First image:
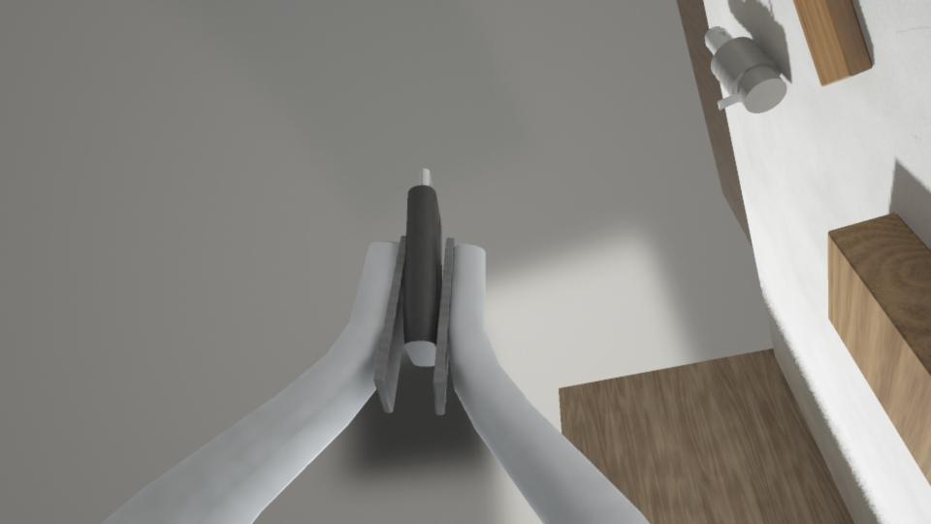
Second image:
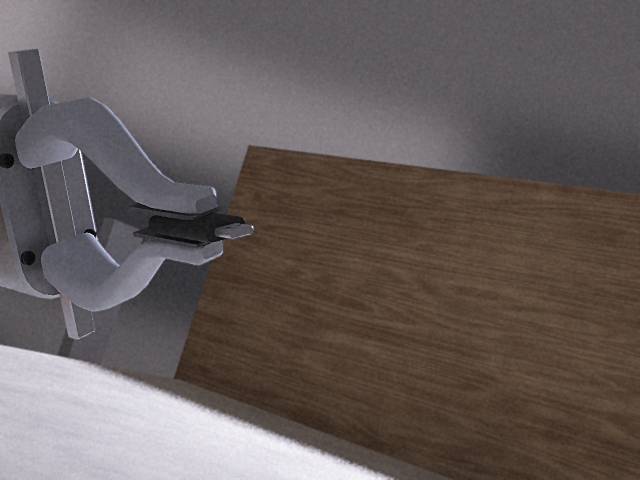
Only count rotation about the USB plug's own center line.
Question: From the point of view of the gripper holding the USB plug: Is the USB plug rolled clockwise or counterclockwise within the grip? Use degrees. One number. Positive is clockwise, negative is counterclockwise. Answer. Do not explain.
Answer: -4
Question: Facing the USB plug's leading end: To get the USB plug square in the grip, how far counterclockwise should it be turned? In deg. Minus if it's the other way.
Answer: 4
